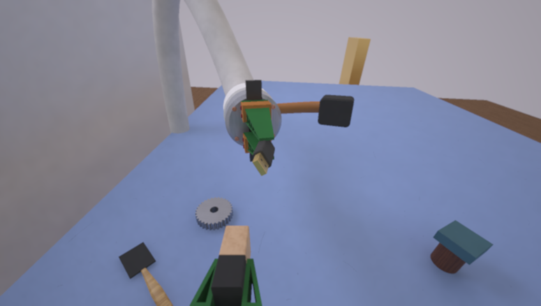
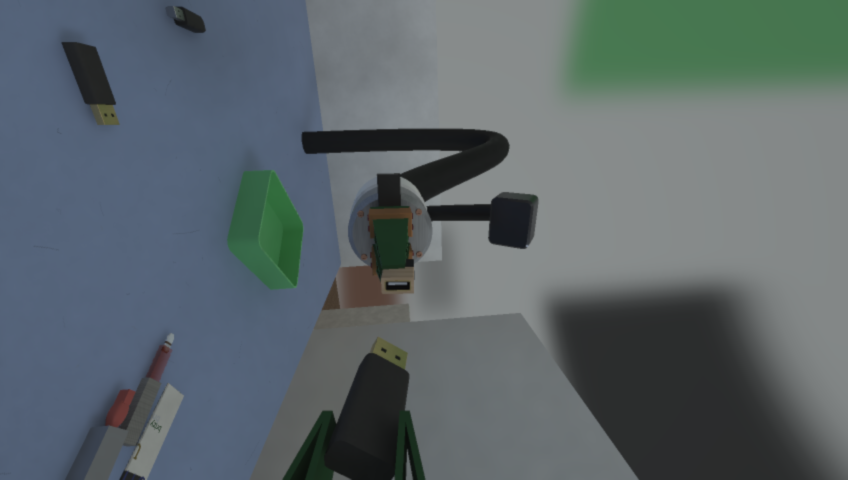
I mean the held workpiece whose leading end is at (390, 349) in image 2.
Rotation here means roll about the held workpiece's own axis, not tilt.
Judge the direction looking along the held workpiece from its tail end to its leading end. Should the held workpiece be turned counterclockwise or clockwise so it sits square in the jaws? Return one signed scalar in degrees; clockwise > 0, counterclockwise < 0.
-31
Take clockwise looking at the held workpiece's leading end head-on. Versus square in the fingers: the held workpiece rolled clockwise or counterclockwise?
Counterclockwise
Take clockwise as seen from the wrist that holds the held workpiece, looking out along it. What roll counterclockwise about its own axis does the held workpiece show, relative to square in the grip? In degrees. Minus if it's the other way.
-31
